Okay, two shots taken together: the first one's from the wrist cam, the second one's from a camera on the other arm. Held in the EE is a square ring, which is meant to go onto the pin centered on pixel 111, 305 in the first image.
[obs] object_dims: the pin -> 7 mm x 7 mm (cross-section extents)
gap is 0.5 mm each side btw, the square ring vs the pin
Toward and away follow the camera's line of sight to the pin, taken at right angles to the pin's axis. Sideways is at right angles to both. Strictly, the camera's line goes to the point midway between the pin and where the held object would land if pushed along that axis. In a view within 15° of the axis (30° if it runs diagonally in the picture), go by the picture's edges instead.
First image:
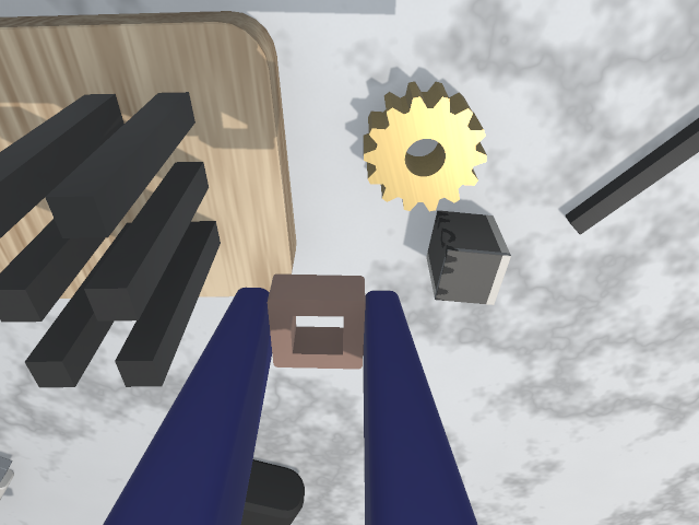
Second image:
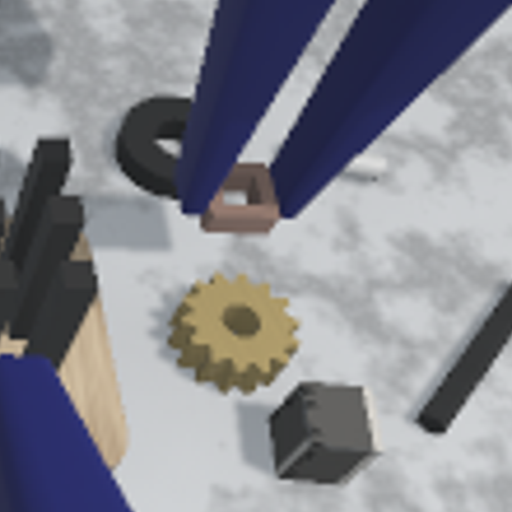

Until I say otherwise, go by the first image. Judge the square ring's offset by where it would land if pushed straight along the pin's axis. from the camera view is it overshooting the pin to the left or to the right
to the right
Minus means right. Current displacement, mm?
-31.6 mm
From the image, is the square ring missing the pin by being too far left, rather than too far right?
No
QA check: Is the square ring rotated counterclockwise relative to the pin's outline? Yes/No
No
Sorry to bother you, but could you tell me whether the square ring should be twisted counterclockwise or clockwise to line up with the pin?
Counterclockwise
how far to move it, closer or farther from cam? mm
farther, 14.1 mm
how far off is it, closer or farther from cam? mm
closer, 14.1 mm
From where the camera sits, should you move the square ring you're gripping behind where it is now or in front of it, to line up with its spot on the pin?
Behind
